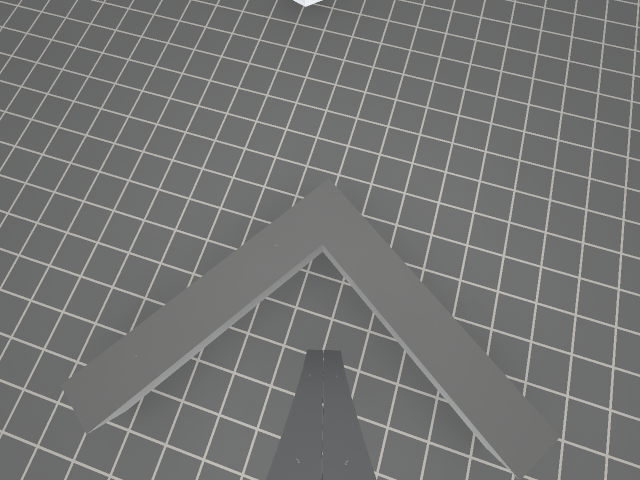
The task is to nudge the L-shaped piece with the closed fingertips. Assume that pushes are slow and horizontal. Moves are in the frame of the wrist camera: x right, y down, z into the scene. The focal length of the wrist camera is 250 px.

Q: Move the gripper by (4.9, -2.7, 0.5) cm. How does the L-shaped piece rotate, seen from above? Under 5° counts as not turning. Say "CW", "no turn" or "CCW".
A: CCW

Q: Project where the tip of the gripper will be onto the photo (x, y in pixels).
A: (447, 292)

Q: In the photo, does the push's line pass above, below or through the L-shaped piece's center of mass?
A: Below it

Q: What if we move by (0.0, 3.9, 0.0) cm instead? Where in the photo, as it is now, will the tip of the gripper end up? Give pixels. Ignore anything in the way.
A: (323, 472)
